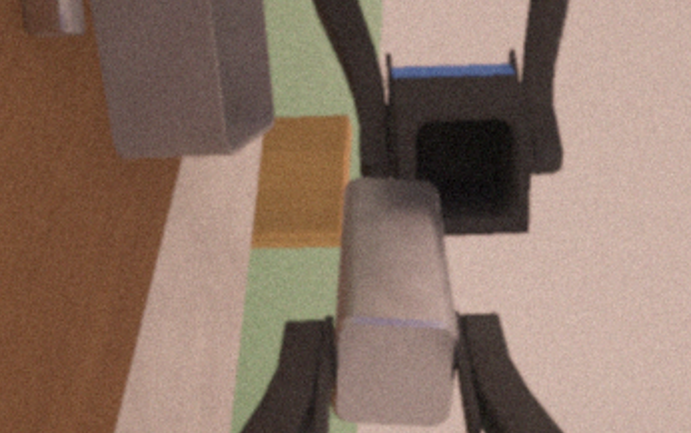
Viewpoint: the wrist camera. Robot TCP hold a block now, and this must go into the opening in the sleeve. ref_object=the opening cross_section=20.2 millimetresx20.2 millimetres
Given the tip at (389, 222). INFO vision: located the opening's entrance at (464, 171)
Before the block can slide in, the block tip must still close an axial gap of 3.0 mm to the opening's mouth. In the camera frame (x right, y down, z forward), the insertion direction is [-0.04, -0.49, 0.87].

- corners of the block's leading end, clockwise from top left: (348, 179), (434, 184), (428, 264), (345, 259)
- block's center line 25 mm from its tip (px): (390, 273)
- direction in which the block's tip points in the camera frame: [-0.04, -0.55, 0.83]
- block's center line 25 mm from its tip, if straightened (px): (391, 264)
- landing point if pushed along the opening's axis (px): (389, 218)
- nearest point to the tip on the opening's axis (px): (466, 175)
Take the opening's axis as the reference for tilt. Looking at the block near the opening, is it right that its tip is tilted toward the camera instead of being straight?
Yes
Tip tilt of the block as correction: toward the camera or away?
As correction, the tip should be tilted 3.9° away from the camera.
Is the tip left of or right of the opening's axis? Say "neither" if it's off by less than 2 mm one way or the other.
left
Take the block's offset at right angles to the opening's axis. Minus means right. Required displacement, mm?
-17.0 mm
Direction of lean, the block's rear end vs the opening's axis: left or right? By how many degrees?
0.9 degrees left
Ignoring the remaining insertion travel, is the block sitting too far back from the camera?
Yes.
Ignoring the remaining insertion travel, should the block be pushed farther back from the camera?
No.
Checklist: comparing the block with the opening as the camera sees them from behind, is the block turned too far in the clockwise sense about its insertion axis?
Yes
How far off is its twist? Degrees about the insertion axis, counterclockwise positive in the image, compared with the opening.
-5.6
